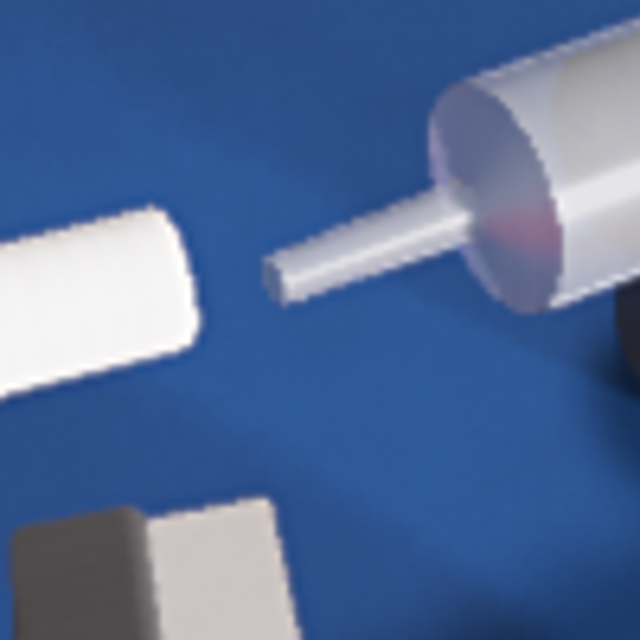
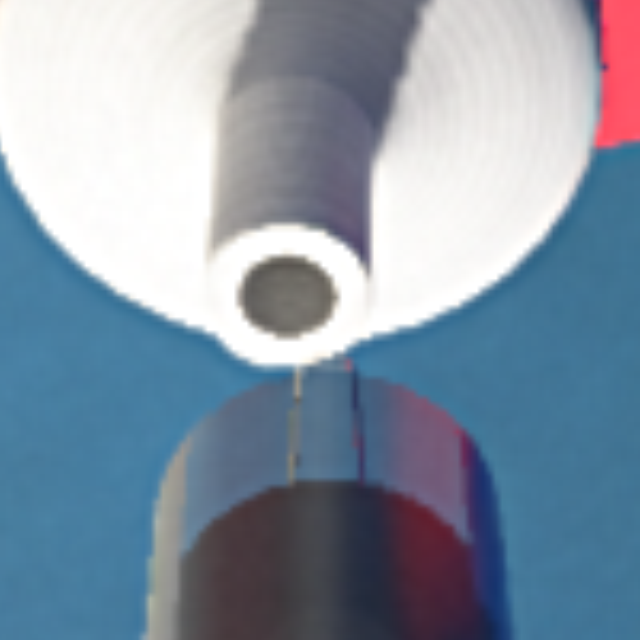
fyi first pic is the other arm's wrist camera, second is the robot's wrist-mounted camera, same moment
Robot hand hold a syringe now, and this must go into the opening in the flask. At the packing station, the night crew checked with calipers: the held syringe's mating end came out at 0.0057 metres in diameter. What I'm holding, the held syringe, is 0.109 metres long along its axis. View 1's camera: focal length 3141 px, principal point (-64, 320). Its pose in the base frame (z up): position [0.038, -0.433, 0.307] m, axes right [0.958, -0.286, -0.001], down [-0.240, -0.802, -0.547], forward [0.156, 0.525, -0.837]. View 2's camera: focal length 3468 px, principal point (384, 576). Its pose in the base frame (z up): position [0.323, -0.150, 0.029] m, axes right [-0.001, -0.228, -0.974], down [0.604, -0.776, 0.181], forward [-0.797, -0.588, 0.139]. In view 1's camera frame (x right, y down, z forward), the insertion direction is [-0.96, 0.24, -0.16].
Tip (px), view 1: (273, 280)
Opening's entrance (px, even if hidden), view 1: (171, 276)
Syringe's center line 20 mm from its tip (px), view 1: (458, 212)
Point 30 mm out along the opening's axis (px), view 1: (476, 199)
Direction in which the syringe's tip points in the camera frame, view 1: [-0.90, 0.33, -0.28]
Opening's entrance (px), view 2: (287, 296)
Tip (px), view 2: (326, 378)
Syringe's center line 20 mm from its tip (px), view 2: (328, 502)
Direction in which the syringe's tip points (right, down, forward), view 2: [-0.02, -0.47, 0.88]
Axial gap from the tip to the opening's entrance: 9.6 mm
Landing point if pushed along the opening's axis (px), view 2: (328, 306)
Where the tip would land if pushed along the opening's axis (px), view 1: (175, 305)

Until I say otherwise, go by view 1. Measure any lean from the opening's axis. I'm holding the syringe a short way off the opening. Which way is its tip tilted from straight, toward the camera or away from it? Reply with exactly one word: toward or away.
toward

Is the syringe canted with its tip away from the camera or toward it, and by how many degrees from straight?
Tip toward the camera, 7°

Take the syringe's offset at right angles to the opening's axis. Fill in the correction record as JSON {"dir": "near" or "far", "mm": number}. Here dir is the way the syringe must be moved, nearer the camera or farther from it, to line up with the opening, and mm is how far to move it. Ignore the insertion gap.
{"dir": "near", "mm": 1.6}

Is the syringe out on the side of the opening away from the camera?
Yes

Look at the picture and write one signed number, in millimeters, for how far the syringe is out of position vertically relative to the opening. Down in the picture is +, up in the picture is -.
+2.7 mm

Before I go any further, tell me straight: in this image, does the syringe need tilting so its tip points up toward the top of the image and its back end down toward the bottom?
Yes

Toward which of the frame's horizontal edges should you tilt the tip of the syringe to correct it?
Toward the top edge
